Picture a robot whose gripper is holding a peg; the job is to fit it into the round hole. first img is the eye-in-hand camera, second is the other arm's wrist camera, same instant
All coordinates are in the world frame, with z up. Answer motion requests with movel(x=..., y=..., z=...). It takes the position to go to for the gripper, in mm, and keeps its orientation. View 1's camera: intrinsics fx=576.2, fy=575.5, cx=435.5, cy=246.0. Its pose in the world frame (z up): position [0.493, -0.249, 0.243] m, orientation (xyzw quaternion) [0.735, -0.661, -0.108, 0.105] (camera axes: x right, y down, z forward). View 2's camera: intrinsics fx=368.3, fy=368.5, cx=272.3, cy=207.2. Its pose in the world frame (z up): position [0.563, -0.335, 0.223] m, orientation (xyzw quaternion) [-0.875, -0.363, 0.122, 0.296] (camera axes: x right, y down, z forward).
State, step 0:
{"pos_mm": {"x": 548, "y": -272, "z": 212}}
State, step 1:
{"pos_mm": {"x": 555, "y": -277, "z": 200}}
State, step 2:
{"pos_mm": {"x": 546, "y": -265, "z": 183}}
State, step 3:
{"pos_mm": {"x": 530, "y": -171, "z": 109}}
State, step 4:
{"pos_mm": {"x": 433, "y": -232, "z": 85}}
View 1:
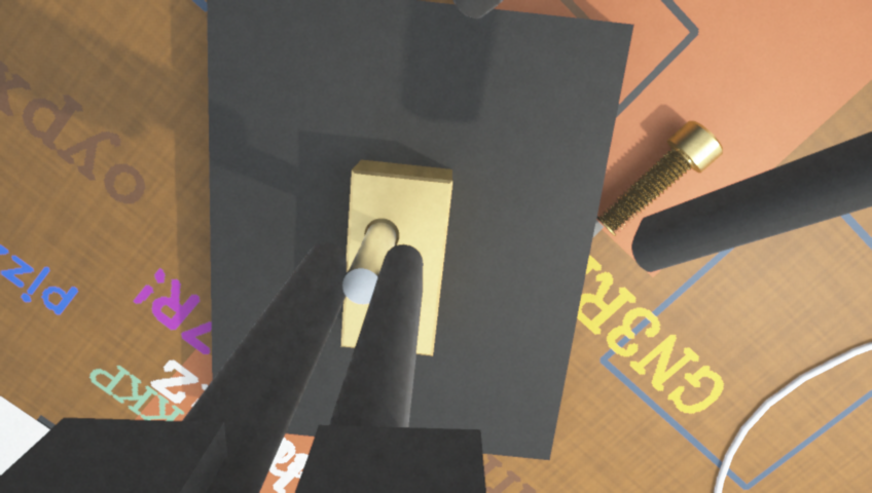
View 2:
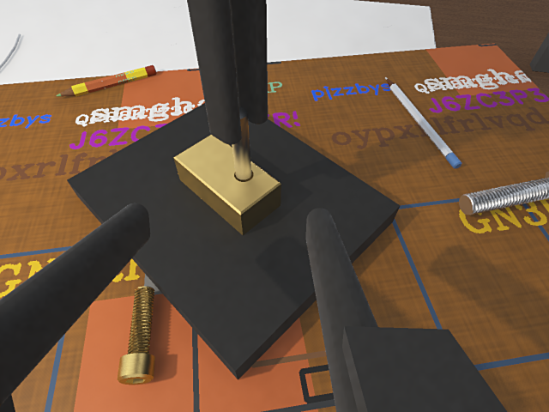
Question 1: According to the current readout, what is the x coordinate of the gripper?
433 mm
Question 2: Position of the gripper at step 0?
{"x": 548, "y": -272, "z": 212}
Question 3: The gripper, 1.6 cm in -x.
movel(x=417, y=-232, z=85)
